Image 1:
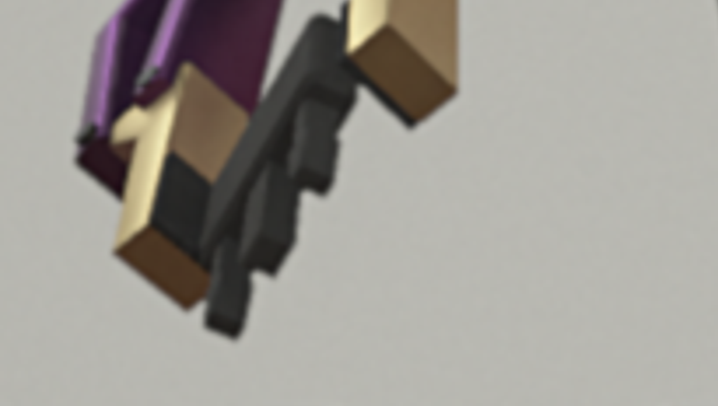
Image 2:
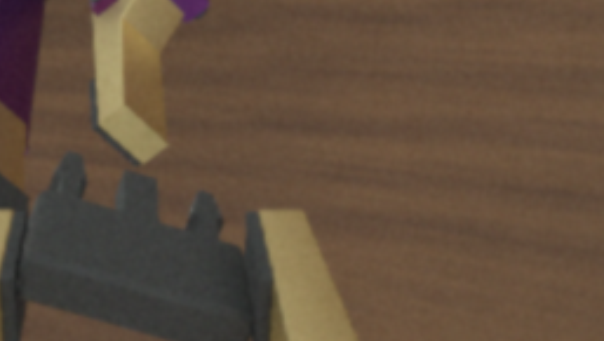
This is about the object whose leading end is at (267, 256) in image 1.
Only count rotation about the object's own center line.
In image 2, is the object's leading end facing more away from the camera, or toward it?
away
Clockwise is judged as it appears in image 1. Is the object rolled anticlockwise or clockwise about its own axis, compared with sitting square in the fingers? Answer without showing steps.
anticlockwise
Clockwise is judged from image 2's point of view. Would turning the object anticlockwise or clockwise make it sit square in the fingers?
anticlockwise
